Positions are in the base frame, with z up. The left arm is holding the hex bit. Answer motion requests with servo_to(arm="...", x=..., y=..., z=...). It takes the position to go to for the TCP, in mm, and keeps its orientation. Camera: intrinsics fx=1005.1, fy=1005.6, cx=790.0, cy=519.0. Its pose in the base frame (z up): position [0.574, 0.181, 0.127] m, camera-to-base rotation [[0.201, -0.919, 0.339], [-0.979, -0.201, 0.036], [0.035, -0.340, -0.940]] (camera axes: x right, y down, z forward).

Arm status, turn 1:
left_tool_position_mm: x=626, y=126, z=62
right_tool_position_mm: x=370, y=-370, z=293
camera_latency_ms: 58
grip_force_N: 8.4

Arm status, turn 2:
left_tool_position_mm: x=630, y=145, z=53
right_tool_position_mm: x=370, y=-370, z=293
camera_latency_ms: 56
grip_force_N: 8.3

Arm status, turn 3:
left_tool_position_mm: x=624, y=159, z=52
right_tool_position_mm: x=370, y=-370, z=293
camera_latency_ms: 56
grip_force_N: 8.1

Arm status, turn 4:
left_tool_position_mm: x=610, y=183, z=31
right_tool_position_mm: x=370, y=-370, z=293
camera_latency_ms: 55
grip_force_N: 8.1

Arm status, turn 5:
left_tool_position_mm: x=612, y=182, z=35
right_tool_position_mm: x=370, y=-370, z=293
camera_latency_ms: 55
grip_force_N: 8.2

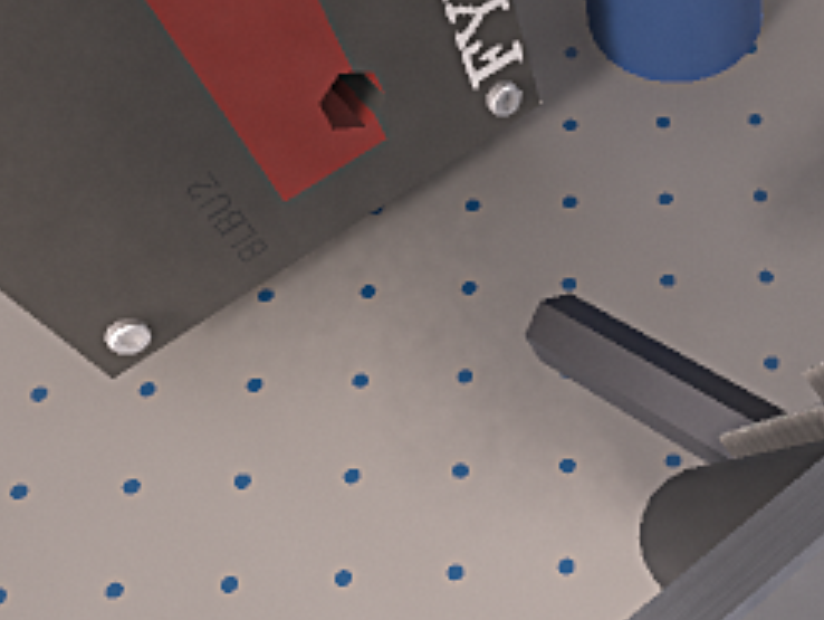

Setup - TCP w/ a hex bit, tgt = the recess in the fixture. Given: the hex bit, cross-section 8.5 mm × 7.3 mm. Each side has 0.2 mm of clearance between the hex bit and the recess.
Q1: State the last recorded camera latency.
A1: 55 ms

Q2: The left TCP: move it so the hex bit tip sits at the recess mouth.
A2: servo_to(arm="left", x=637, y=215, z=35)
